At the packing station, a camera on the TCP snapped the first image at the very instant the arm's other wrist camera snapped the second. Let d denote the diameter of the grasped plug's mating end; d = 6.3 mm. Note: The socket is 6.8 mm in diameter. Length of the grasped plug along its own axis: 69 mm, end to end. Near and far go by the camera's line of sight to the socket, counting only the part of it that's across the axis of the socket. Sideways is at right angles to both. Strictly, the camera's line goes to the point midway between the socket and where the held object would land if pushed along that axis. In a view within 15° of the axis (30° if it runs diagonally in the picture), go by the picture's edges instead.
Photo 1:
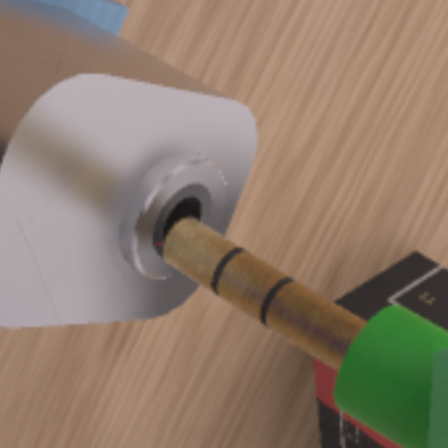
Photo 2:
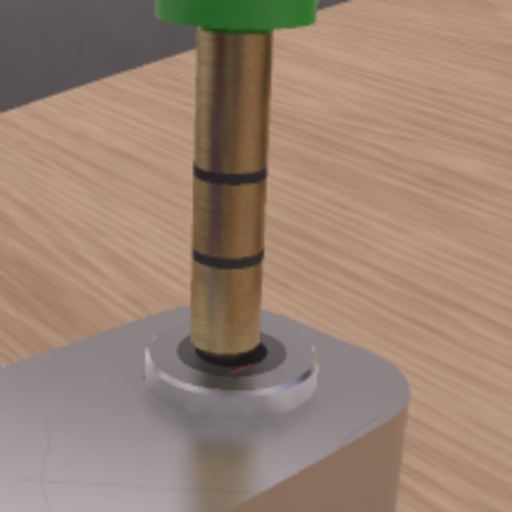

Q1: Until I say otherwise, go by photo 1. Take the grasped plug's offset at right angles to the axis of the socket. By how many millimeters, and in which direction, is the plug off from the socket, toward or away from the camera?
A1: 1.8 mm toward the camera
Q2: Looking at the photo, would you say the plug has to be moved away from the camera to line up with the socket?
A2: Yes
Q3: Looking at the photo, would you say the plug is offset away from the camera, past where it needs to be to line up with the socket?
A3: No
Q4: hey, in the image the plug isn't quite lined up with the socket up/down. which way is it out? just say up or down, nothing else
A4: down
